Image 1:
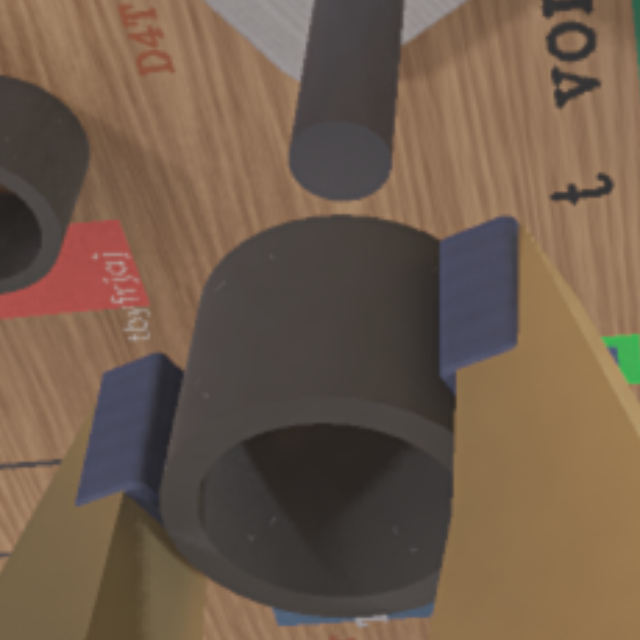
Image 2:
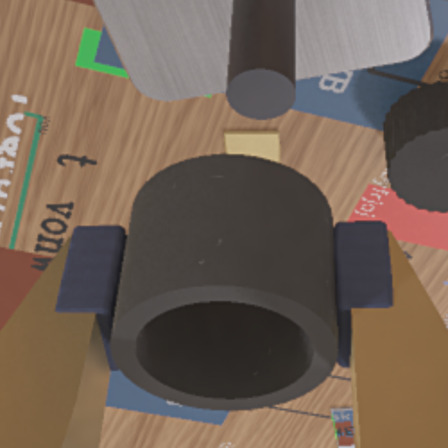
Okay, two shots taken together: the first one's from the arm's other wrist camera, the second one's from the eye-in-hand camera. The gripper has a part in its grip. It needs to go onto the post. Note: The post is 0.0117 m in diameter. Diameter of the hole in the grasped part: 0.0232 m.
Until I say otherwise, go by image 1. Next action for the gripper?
It's lined up and straight, so guide it straight on.
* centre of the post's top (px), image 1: x=339, y=162
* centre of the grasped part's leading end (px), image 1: x=350, y=327
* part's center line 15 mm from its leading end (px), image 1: x=338, y=450
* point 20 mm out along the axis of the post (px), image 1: x=324, y=288
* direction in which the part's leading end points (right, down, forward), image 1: [0.04, -0.58, 0.81]
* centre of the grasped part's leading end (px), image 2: x=232, y=221
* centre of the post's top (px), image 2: x=261, y=95
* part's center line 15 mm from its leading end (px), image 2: x=227, y=308
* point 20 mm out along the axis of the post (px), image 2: x=257, y=185
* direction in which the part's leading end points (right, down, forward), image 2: [0.01, -0.67, 0.74]
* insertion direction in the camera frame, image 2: [0.01, -0.67, 0.74]
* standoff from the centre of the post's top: 26.9 mm
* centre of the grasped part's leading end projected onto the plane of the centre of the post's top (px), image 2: x=239, y=94
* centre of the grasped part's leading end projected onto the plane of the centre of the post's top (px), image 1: x=368, y=151
